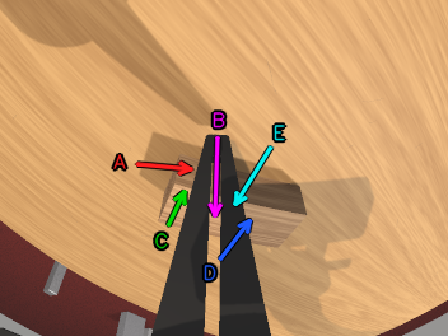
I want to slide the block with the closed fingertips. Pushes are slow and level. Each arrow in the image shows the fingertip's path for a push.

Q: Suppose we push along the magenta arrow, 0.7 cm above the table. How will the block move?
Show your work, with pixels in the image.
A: The push goes from (217, 137) to (215, 215).
In the image, it goes mostly down.
The center of mass is at (232, 205). Projected to the push's height, it's at (231, 199).
The push's line passes left of the center of mass.
Pushing down, left of the center of mass, turns it counterclockwise.
Answer: It slides, and turns counterclockwise by about 40° (seen from above).
